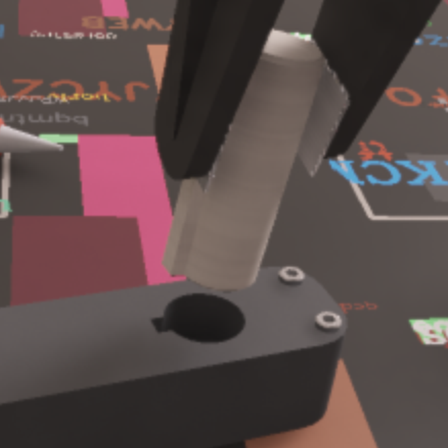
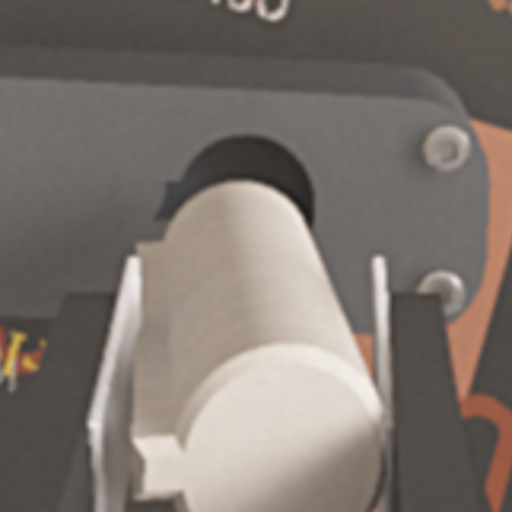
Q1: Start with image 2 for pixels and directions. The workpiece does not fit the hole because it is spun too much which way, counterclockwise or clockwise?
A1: counterclockwise
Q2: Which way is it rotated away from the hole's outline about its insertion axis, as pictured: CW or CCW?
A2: CCW
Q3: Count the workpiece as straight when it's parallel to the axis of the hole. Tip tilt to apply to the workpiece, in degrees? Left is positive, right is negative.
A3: -8°
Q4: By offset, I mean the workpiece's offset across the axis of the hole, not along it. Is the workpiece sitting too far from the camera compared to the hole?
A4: Yes
